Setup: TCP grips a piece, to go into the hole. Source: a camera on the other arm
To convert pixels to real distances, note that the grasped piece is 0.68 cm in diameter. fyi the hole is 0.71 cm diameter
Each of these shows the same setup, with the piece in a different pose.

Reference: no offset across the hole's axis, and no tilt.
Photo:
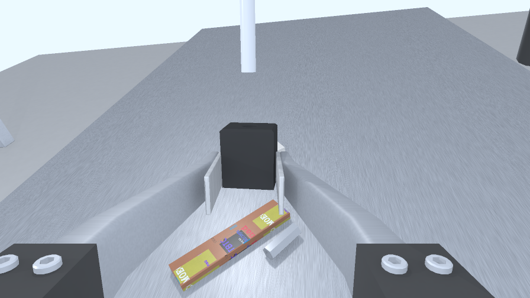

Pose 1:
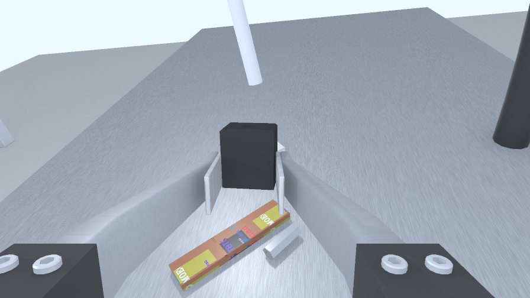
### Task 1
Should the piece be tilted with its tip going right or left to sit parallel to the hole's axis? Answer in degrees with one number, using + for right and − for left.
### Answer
-13
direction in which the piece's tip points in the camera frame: [0.23, 0.87, 0.44]
